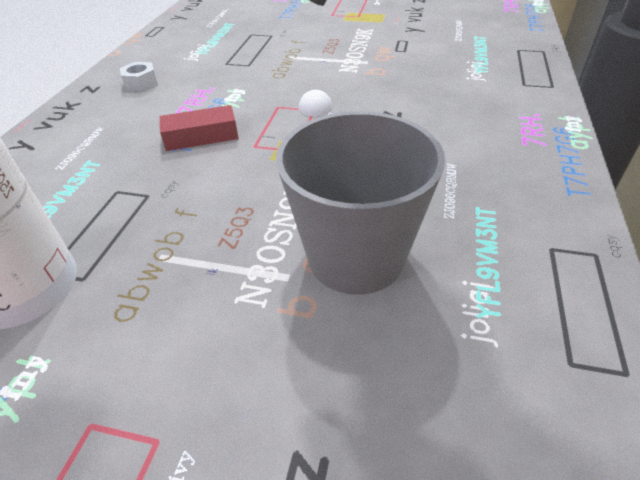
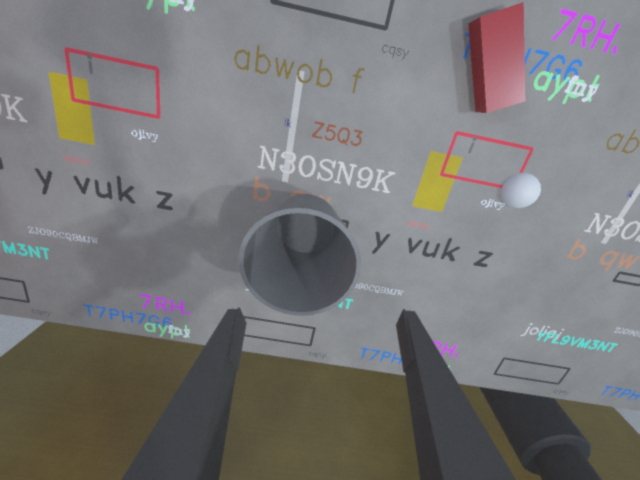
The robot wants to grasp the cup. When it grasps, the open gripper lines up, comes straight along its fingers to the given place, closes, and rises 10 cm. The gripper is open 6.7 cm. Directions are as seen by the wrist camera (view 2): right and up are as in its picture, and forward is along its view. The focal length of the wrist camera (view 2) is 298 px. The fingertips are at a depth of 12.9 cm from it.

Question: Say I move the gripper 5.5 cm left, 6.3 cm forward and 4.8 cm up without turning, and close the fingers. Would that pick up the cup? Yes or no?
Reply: No

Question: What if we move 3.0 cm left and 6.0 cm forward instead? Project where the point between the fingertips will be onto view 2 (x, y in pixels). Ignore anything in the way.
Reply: (273, 292)

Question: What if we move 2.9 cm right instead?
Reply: (387, 316)

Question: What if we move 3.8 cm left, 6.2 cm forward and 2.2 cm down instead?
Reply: (260, 325)

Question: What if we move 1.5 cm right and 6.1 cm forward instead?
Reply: (343, 291)
